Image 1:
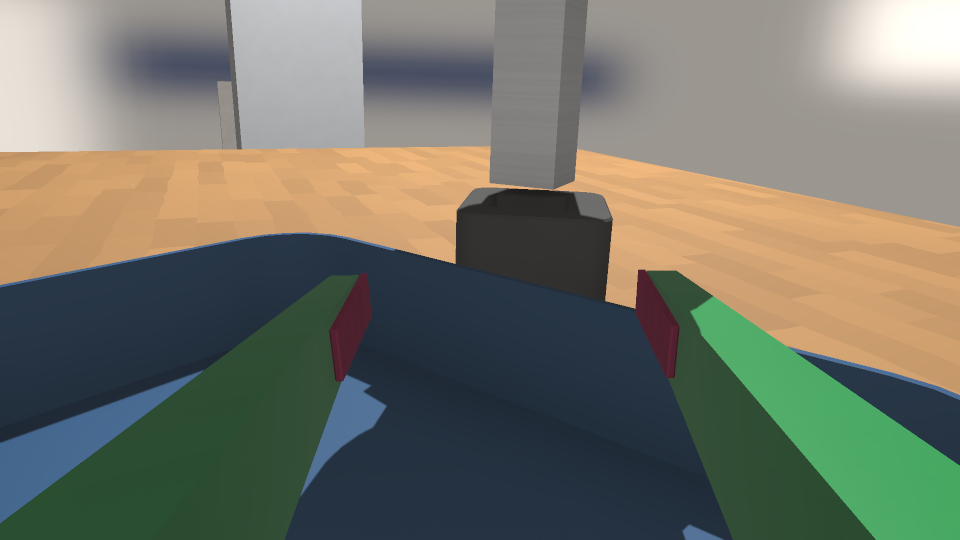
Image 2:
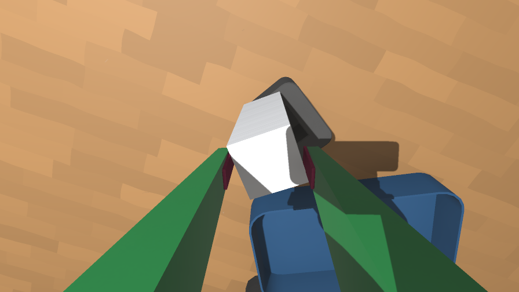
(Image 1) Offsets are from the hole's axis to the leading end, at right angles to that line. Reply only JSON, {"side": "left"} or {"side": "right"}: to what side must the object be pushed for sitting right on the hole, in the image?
{"side": "left"}

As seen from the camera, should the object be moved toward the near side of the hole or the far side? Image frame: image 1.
near

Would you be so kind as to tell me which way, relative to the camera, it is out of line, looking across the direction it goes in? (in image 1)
Away from the camera

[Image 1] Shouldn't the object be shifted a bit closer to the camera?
Yes
